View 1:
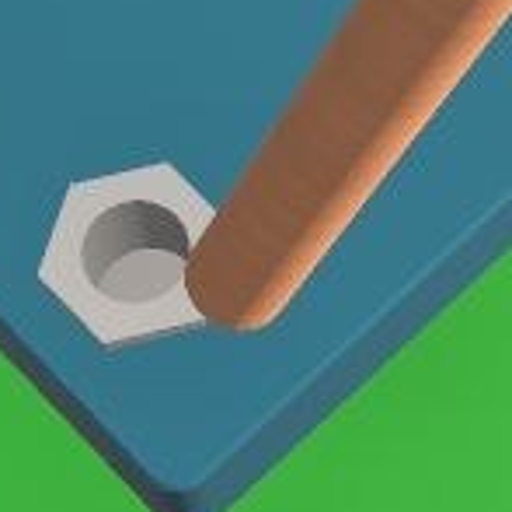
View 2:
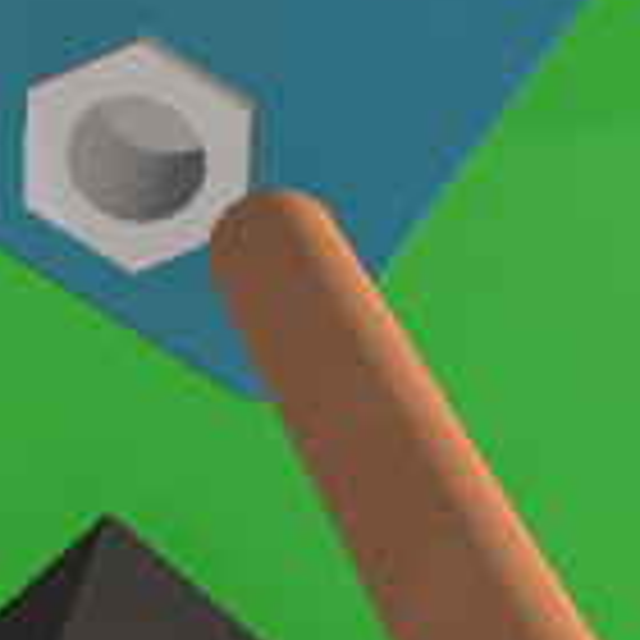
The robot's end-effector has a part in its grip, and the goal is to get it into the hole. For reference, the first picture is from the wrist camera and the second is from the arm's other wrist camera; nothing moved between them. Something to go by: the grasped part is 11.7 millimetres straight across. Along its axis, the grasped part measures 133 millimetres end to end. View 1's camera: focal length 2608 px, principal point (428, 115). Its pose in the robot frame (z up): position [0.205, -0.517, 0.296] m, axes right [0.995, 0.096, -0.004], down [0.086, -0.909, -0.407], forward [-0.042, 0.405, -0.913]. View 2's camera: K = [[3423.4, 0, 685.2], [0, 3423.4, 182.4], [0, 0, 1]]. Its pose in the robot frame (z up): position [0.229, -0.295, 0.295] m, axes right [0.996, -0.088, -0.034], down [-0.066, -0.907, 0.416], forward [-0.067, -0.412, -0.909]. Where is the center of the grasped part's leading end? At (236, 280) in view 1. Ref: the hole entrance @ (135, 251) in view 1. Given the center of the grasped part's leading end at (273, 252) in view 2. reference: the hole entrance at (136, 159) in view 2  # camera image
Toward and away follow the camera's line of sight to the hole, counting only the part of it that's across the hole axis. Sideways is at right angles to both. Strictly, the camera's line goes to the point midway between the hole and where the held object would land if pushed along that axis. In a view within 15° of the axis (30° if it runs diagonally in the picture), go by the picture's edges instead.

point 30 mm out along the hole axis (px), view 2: (69, 312)
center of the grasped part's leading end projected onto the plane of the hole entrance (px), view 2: (287, 208)
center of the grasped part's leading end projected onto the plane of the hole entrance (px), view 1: (242, 308)
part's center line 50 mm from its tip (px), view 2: (394, 470)
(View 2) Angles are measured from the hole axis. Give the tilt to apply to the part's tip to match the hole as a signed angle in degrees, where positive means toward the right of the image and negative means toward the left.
+15°
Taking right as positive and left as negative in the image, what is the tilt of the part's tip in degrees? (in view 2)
-15°
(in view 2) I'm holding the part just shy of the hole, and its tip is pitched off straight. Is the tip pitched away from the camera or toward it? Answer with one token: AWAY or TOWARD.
AWAY
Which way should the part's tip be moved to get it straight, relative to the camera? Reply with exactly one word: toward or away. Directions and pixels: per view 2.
toward
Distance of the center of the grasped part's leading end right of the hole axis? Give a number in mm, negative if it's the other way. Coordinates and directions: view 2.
14.0
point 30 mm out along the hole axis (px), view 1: (104, 145)
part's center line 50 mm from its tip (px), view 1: (380, 78)
